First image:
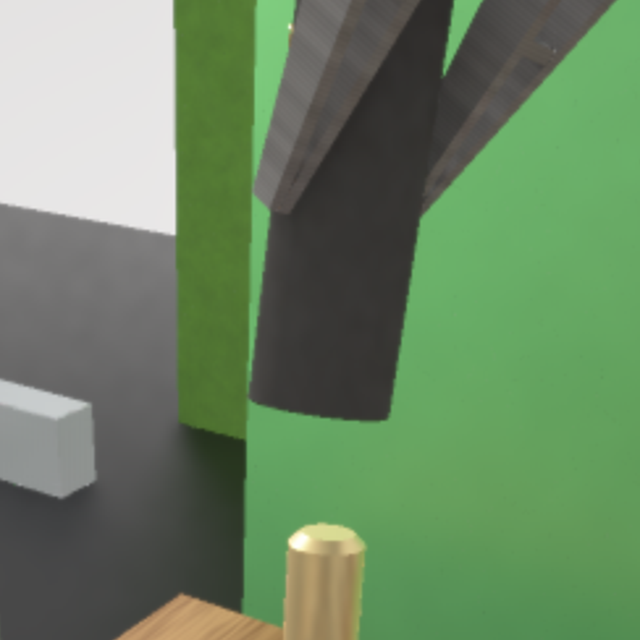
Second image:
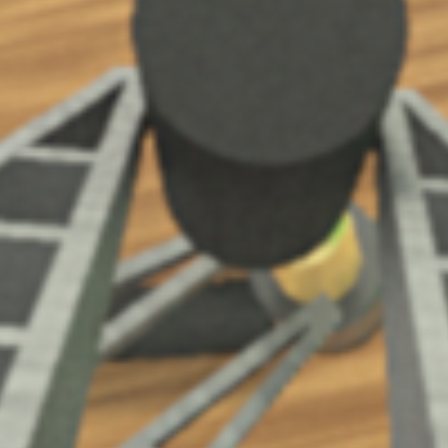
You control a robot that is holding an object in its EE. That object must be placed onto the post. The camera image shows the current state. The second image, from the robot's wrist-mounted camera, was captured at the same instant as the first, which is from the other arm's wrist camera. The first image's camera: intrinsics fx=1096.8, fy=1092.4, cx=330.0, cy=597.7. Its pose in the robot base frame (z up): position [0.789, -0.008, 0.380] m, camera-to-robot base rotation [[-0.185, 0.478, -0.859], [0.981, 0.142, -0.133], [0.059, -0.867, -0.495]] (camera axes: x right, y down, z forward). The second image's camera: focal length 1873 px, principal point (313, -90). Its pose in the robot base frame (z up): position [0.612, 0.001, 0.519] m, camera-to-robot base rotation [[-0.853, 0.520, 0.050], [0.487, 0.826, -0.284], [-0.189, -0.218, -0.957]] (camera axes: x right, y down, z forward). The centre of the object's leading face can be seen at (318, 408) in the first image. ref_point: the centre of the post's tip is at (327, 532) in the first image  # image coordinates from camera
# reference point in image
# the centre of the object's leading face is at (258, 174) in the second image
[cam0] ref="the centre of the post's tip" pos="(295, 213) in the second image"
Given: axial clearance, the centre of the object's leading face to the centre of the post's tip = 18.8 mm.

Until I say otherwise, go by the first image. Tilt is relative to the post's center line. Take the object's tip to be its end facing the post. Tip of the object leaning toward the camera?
Yes
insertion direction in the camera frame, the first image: [-0.07, 0.93, 0.35]
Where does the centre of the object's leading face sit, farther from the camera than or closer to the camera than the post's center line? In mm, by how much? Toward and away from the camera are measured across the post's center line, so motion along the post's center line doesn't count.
closer, 1.3 mm
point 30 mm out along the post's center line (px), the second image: (273, 164)
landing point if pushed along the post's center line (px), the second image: (272, 203)
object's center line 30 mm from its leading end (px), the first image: (349, 188)
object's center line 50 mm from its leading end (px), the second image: (266, 66)
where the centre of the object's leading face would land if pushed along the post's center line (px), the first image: (310, 533)
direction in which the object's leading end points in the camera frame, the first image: [-0.14, 0.95, 0.28]
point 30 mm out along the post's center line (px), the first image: (341, 328)
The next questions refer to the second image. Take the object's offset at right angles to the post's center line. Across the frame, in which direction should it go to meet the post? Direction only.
right
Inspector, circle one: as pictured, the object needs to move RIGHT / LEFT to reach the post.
Right
